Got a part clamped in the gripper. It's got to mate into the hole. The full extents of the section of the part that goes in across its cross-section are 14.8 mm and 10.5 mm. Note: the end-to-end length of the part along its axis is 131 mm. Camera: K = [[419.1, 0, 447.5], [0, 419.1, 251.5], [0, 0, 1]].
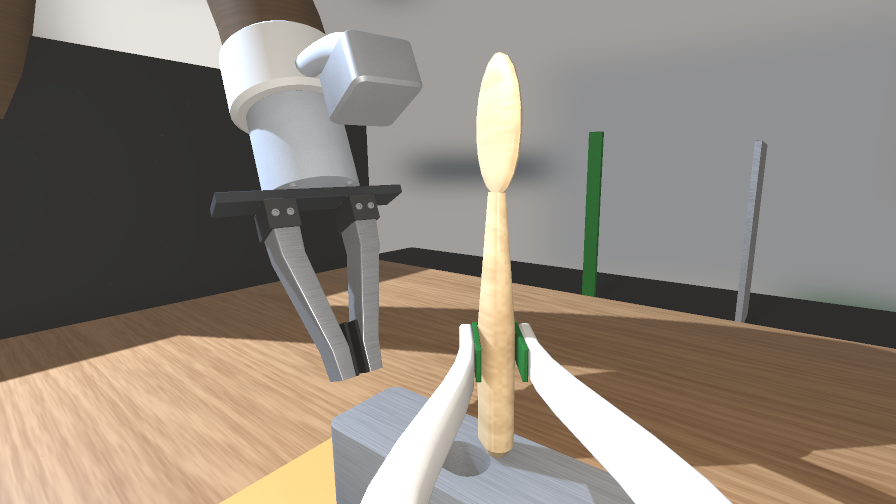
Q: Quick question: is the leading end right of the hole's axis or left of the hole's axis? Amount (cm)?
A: Right, 1.16 cm
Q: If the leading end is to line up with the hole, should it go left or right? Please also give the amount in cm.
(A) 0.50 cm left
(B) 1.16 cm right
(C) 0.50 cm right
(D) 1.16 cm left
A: D
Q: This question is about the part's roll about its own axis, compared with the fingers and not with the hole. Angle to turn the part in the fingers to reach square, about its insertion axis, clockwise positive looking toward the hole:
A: +22°
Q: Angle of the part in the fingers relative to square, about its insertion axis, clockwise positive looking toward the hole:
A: -22°
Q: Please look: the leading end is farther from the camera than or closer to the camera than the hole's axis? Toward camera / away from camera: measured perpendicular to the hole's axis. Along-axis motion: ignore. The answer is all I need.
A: Farther
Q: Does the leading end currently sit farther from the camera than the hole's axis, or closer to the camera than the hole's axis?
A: Farther
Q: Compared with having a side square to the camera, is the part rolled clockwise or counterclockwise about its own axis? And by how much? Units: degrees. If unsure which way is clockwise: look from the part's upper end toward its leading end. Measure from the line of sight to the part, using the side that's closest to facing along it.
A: Counterclockwise, 28°
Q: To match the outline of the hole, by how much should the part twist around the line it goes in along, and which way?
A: Anticlockwise, 31°.
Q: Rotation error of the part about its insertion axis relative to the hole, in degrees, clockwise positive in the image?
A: +31
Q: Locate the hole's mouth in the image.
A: x=462, y=457
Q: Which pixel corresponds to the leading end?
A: x=495, y=449
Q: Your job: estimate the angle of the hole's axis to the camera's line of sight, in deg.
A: 54°
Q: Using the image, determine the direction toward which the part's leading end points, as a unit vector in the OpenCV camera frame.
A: [0.01, 0.98, 0.18]
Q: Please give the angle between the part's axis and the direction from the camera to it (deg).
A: 55°
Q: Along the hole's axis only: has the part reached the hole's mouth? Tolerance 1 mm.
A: Yes
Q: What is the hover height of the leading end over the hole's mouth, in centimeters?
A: 0.02 cm
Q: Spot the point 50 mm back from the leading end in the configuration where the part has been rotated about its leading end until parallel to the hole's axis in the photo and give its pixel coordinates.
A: x=496, y=314
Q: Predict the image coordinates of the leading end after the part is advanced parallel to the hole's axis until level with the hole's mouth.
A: x=495, y=450
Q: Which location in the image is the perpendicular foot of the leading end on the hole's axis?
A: x=462, y=457
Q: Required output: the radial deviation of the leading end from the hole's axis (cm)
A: 1.25 cm
